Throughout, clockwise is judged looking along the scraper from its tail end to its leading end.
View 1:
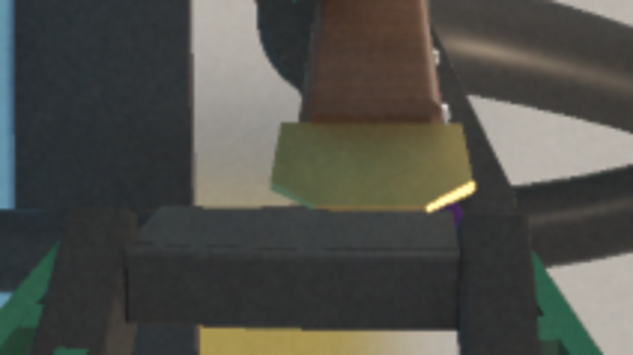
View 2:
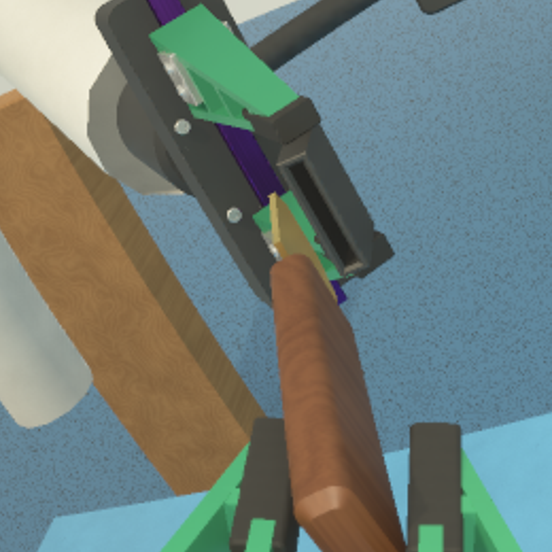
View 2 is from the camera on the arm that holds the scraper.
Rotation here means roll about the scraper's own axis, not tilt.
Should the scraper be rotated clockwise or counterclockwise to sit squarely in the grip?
clockwise
